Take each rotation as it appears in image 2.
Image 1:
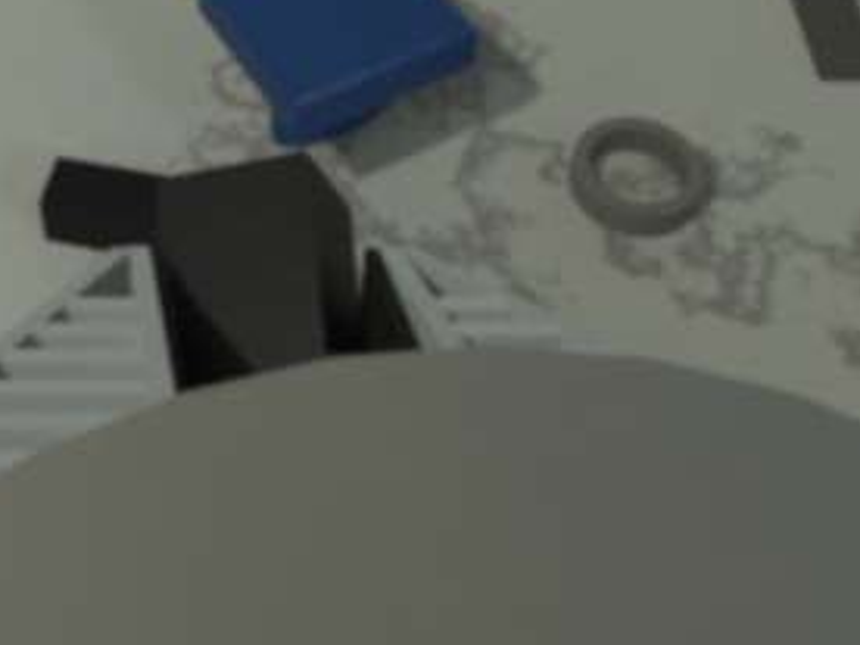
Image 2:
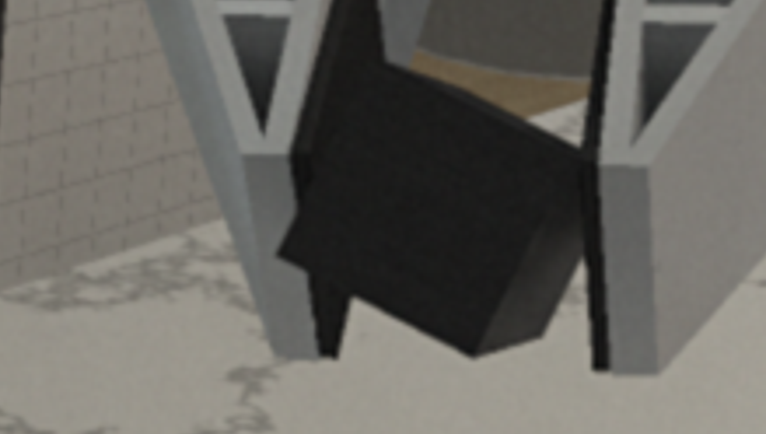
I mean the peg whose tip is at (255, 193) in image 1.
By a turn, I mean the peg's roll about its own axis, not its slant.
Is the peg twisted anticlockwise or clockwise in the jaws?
Clockwise
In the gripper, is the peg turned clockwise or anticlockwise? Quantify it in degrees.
25° clockwise
